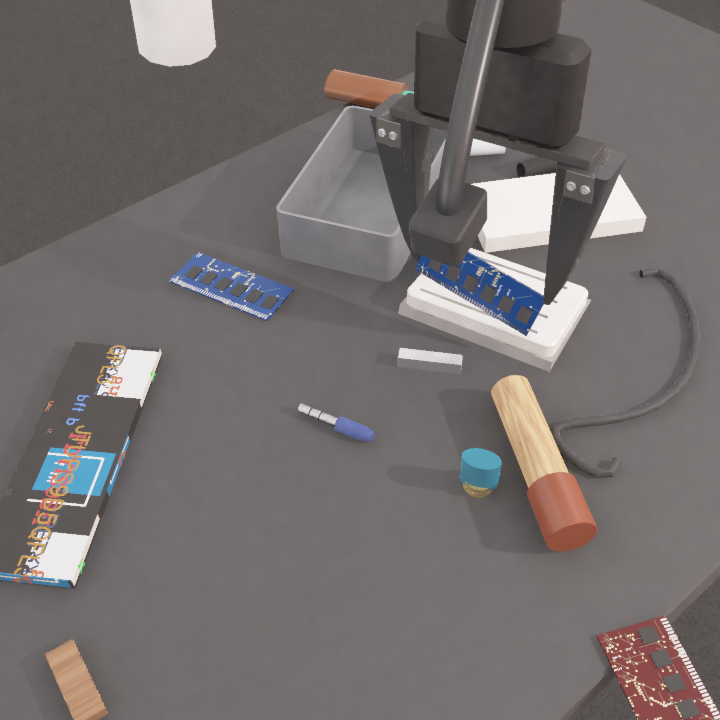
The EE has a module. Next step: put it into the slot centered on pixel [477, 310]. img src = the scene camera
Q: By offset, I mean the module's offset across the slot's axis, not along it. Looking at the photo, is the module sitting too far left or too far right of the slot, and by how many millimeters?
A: Too far left, 5.5 mm
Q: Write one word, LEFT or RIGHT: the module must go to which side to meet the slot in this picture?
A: RIGHT
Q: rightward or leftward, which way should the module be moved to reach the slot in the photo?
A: rightward
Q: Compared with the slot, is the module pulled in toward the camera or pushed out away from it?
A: Pulled in
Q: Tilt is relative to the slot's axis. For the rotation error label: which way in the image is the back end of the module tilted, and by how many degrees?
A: Right, 12°
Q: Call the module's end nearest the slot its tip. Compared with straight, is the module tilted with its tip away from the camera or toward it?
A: It's tilted with its tip away from the camera.
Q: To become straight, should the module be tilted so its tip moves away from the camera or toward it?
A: It should be tilted so its tip moves toward the camera.
